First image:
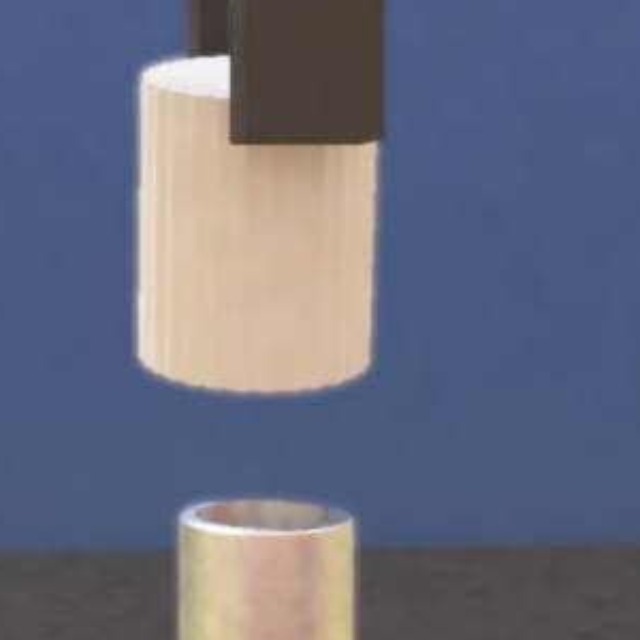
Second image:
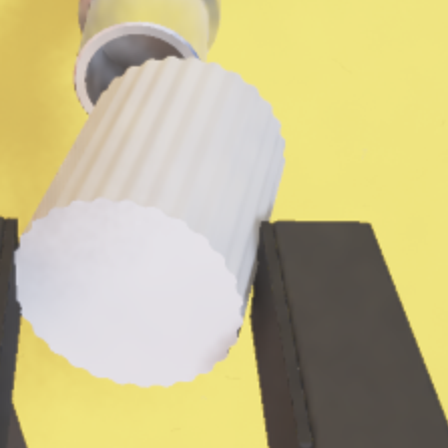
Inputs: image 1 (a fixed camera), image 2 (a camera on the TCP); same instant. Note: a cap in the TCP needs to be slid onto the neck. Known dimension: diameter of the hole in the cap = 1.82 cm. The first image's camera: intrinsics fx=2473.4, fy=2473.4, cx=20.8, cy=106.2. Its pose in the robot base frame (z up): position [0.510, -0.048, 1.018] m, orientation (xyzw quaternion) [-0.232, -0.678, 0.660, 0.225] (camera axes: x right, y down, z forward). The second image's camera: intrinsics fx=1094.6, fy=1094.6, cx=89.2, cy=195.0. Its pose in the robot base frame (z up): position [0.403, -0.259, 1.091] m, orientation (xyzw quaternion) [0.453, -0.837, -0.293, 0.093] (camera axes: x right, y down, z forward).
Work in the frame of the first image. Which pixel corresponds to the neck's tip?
[266, 514]

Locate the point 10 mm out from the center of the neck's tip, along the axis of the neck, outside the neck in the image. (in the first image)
[266, 407]

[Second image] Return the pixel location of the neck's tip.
[138, 82]

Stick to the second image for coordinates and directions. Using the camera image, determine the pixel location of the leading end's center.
[186, 145]

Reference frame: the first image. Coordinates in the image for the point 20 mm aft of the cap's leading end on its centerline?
[257, 151]

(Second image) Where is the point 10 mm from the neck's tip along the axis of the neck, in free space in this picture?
[132, 125]

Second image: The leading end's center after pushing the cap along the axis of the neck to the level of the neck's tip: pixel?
[190, 83]

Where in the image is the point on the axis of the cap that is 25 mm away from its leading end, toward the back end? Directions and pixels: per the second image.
[129, 283]

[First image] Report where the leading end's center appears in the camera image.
[253, 356]

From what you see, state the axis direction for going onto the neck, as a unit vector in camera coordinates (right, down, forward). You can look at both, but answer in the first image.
[0.00, 1.00, 0.03]

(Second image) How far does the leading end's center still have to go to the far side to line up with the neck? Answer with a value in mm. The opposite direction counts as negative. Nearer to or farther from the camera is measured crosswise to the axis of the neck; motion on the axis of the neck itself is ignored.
0.7

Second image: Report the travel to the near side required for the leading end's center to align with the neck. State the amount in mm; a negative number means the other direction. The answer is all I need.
-0.7

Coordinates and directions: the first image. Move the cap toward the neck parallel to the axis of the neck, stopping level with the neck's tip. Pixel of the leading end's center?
[253, 501]

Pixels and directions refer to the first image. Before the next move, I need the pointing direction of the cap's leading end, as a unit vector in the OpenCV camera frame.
[0.00, 0.98, 0.20]

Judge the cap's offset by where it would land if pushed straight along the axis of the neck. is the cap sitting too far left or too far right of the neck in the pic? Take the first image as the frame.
too far left
